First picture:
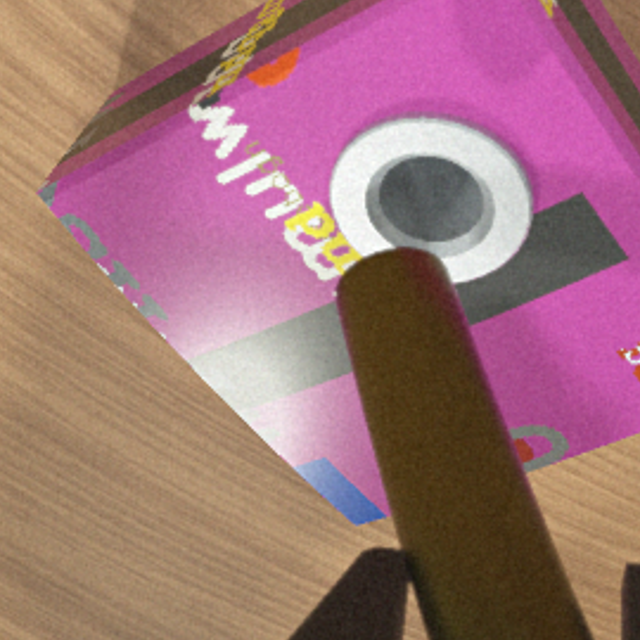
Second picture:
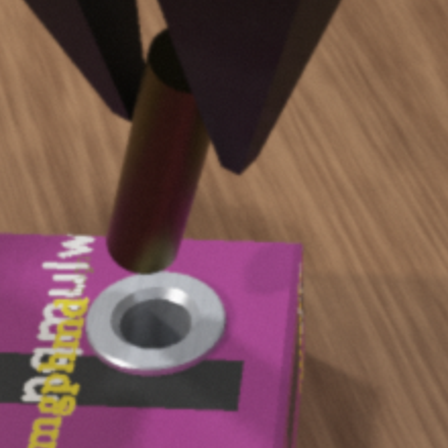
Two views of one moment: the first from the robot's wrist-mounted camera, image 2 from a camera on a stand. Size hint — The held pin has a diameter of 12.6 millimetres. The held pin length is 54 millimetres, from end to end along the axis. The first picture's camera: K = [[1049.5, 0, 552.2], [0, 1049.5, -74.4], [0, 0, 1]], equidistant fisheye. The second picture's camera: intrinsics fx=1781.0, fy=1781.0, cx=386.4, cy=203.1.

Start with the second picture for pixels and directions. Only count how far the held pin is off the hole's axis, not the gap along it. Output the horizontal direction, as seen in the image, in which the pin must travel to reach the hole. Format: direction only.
right

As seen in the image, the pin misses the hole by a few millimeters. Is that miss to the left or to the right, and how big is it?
To the left, 0.9 mm

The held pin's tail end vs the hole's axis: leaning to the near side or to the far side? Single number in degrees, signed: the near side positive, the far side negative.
19

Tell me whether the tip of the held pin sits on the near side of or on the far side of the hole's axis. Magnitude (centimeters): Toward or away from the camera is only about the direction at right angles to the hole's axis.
0.17 cm to the far side

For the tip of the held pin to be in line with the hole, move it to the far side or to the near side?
near side

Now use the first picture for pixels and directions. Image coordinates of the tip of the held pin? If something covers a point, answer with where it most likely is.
(393, 289)

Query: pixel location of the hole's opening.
(429, 207)

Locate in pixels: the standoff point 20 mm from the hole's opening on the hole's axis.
(405, 317)

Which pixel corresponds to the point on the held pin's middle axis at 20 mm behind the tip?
(439, 437)

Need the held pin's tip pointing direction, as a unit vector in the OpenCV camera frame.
[-0.32, -0.44, 0.84]

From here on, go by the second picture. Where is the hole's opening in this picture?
(155, 317)

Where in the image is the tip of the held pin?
(142, 242)

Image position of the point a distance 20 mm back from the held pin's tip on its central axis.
(158, 180)

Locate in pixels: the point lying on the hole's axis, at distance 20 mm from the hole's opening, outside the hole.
(147, 232)

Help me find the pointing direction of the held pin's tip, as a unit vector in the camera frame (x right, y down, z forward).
[-0.24, 0.52, 0.82]

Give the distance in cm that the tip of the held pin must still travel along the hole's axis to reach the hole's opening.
1.63 cm

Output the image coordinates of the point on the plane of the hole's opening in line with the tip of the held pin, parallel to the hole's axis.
(149, 311)

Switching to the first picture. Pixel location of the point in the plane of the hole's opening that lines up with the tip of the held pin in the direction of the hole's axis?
(413, 202)

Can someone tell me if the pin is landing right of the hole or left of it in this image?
It's landing left of it.

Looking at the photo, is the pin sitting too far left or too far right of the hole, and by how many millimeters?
Too far left, 1.9 mm
